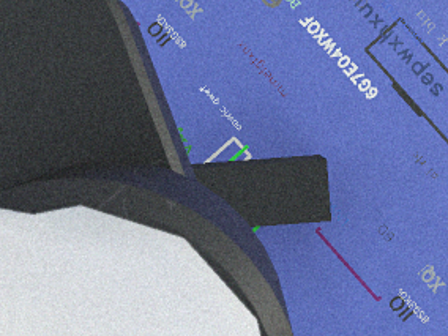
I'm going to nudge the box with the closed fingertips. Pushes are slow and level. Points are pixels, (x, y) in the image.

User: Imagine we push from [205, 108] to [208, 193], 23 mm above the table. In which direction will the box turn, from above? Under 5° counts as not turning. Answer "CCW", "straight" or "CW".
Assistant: CCW
